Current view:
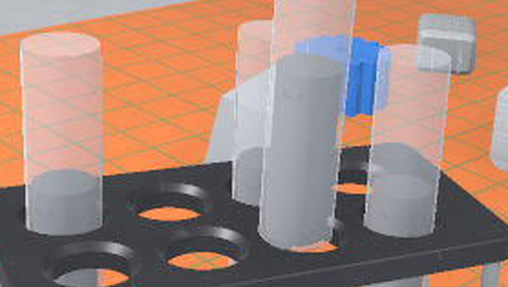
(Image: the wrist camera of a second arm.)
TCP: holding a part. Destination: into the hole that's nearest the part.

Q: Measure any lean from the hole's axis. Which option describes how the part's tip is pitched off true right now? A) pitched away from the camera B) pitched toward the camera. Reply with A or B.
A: A
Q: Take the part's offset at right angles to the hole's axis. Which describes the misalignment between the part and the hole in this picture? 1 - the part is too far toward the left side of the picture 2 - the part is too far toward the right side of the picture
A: 1
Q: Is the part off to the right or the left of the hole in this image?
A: The left
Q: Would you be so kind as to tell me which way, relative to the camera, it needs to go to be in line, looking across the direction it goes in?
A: Away from the camera
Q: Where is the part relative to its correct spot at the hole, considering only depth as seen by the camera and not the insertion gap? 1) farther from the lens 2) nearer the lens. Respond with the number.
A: 2
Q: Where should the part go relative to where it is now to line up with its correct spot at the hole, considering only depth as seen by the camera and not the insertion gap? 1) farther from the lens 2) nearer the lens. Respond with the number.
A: 1
